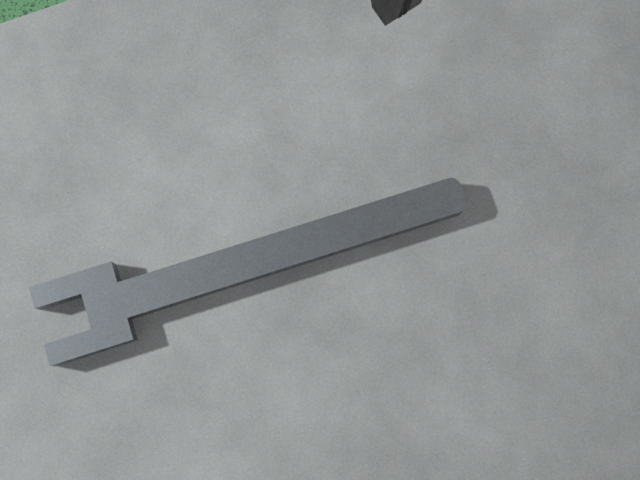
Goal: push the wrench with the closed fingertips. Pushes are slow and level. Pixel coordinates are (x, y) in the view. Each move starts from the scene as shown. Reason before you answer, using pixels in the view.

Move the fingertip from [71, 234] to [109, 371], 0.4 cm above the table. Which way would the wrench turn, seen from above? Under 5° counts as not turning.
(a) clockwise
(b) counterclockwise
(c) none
Center of mass: [235, 266]
Looking along the push, its line passes 7.8 cm right of the center of mass.
Pushing on the right turns it counterclockwise.
Answer: b

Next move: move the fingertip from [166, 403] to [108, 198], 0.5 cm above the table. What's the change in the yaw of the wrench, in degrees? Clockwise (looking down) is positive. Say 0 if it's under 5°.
Center of mass: [235, 266]
Looking along the push, its line passes 5.4 cm left of the center of mass.
Pushing on the left turns it clockwise.
Answer: 34
